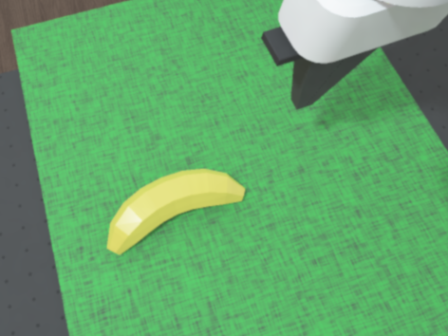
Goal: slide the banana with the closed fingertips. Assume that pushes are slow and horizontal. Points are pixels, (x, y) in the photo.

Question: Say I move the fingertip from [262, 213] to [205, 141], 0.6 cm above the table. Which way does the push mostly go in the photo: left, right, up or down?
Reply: up

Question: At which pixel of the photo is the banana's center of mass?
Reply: [171, 201]

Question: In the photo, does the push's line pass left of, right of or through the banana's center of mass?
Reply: Right of it

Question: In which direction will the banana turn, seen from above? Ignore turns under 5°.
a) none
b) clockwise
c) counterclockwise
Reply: c
